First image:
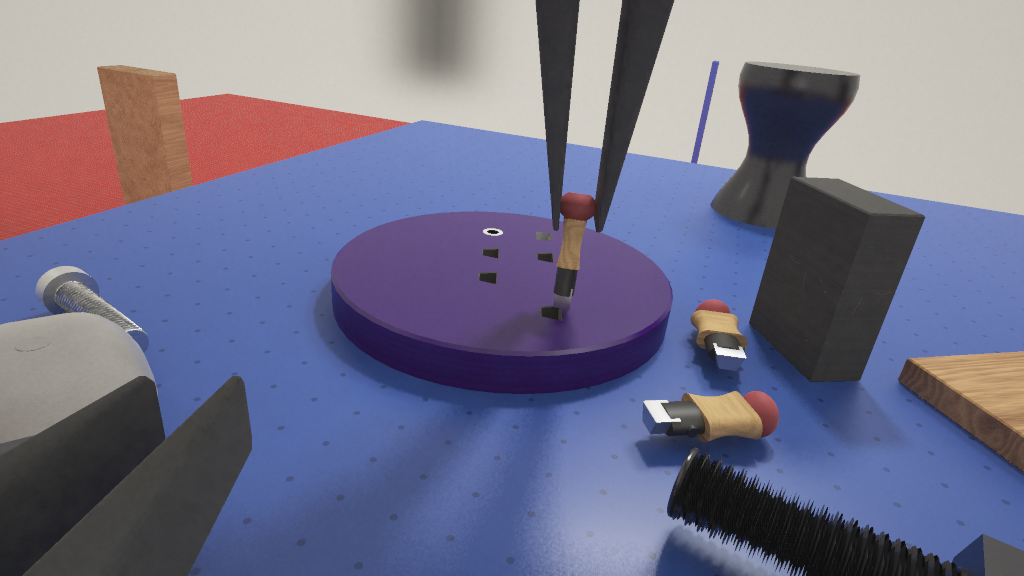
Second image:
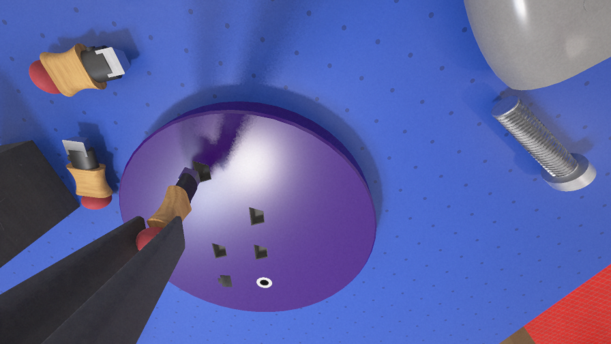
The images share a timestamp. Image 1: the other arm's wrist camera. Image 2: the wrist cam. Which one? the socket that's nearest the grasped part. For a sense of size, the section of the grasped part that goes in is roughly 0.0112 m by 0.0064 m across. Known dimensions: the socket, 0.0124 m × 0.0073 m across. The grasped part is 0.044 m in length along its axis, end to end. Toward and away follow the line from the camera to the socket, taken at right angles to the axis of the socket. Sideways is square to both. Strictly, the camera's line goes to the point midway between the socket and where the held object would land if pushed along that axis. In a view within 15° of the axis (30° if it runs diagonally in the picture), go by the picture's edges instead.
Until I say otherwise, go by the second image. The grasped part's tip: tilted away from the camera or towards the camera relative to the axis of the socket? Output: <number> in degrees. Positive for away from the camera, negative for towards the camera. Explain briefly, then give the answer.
Tip at (193, 175)
30 mm back along its center line: (166, 223)
If it were straight, that would be at (164, 210)
The difference has a component of 11.9 px away from the camera
At about 1.71 px/mm, that's 11.9 / 1.71 = 7.0 mm
Its tail end leans asin(7.0 / 30) = 13° that way, so its tip points towards the camera
Final answer: -13
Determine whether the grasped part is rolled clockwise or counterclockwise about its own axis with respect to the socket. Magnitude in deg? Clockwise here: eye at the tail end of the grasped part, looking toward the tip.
Clockwise, 7 deg
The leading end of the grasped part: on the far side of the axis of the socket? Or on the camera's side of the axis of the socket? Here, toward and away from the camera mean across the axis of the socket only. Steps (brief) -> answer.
The second image: tip at (193, 175), socket at (202, 172)
The first image: tip at (561, 306), socket at (551, 312)
Let g be the gap along the axis, d the offset away from the second image's camera, and s the offset to the right in the second image
s ≈ -2.7 mm
In the second image it looks 3.8 mm out along the axis: 0.6 g + 0.8 d + 0.01 s = 3.8
In the first image it looks 2.7 mm out along the axis: 0.89 g + 0.37 d + 0.27 s = 2.7
Solving: g = 2.7 mm, d = 2.8 mm
Final answer: Far side
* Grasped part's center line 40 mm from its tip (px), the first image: (577, 204)
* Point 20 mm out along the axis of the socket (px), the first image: (556, 265)
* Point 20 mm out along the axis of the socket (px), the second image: (186, 193)
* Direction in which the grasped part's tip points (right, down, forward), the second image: [0.10, -0.71, 0.70]
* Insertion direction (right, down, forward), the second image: [0.05, -0.50, 0.86]
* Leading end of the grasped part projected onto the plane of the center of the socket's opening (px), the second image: (195, 172)
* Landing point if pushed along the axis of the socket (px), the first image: (560, 312)
